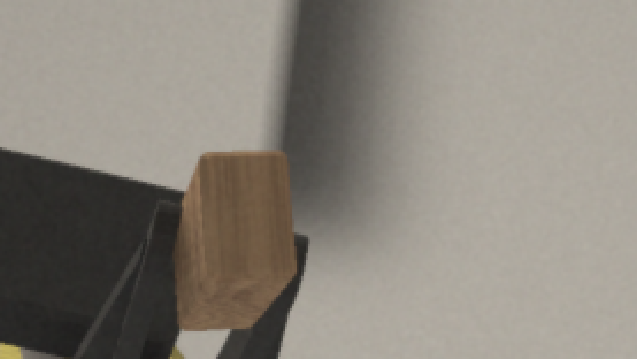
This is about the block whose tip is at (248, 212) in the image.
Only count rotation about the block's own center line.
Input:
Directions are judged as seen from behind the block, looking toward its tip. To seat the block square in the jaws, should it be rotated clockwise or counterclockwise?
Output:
Counterclockwise

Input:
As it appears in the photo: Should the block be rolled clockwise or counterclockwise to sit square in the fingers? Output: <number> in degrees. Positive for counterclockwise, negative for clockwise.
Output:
-17

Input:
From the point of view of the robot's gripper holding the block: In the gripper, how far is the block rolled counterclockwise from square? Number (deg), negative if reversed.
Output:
-17
